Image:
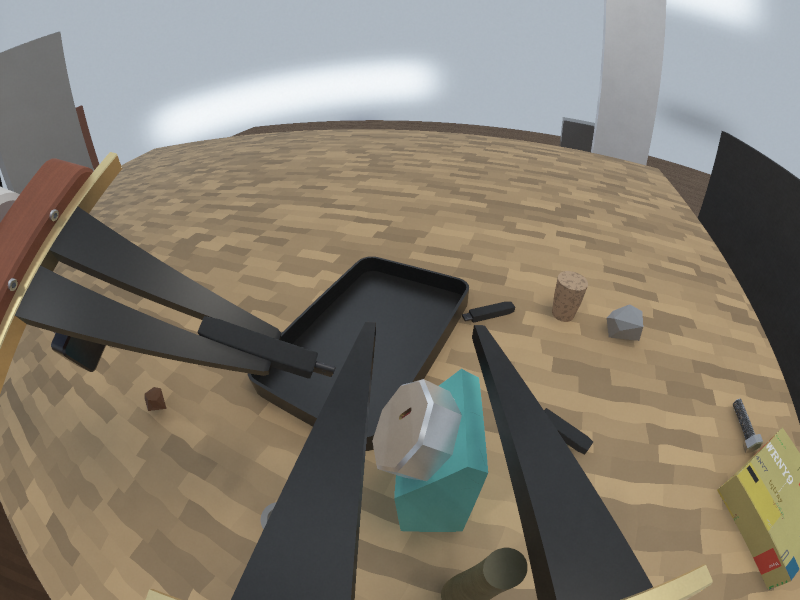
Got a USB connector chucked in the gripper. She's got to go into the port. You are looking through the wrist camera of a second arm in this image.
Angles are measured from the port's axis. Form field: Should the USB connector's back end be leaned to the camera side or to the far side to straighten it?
The back end should be leaned 11° to the camera side.
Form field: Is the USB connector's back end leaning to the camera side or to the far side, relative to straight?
The back end leans 11° to the far side.
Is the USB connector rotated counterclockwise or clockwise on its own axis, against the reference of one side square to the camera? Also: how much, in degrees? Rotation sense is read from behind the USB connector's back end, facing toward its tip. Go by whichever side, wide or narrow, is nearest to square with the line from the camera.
counterclockwise, 15°
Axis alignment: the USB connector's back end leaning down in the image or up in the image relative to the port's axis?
down
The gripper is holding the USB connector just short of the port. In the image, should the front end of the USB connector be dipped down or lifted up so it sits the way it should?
down
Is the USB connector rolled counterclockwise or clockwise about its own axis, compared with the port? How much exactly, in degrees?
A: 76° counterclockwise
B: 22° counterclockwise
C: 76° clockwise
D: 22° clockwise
D
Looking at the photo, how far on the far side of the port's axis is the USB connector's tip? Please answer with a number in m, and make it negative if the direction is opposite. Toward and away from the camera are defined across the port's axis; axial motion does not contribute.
-0.0030
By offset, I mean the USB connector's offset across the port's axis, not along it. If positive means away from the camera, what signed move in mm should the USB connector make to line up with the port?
+3.0 mm
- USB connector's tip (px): [333, 372]
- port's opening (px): [405, 413]
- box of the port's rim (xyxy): [398, 407, 411, 419]
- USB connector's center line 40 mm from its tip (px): [225, 336]
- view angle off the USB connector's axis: 86°
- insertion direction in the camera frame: [0.82, 0.47, 0.33]
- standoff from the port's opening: 0.0338 m
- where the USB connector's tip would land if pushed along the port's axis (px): [411, 407]
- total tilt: 14°
